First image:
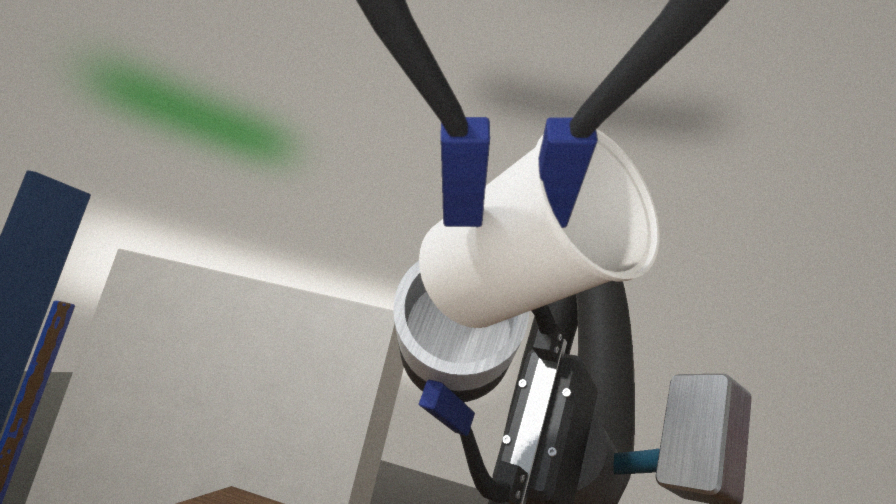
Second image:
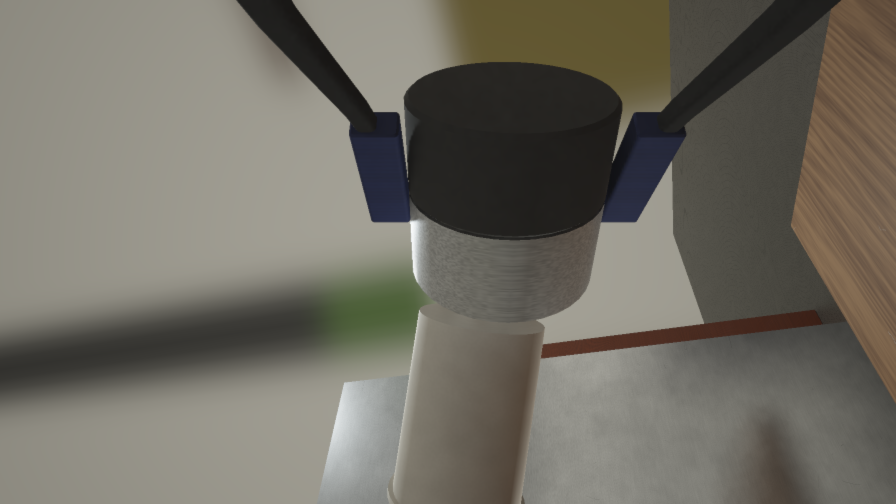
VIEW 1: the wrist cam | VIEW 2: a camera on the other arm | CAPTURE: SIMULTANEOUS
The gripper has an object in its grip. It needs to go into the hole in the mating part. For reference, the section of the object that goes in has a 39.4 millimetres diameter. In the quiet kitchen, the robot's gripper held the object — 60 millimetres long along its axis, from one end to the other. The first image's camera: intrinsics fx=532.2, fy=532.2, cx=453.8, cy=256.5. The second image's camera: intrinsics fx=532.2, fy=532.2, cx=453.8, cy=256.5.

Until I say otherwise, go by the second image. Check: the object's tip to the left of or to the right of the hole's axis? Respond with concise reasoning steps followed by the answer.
Tip at (481, 317), hole at (500, 262)
Gap along the axis ≈ 21.5 mm
Pushed straight in, it lands at (484, 262)
Its miss has a component of 16.8 px left
Scale that way ≈ 3.47 px/mm
Offset = 16.8 / 3.47 = 4.8 mm
Final answer: Left
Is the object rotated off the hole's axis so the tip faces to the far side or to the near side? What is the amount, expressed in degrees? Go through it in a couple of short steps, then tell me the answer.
Tip at (481, 317)
50 mm back along its center line: (459, 469)
If it were straight, that would be at (477, 418)
The difference has a component of 65.0 px to the near side
At about 2.52 px/mm, that's 65.0 / 2.52 = 25.8 mm
Its rear end leans asin(25.8 / 50) = 31° that way, so its tip points to the far side
Final answer: Far side, 31°
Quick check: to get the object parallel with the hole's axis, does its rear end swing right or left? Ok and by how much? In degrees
Right, 5°
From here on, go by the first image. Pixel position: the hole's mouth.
(461, 307)
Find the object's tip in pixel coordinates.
(468, 271)
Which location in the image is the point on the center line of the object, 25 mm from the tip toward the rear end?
(516, 245)
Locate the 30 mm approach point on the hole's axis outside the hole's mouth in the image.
(466, 273)
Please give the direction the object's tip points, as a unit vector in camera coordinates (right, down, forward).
[-0.56, 0.34, 0.76]
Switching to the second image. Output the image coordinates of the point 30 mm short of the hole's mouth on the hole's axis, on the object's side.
(496, 337)
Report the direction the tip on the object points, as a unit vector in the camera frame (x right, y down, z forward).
[0.14, -0.99, -0.09]
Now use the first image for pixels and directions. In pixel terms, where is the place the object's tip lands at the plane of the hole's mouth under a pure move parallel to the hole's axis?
(465, 296)
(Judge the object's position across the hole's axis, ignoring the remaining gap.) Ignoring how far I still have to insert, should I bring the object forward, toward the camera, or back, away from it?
I should bring it forward.
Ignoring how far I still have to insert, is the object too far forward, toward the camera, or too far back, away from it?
It's too far back.
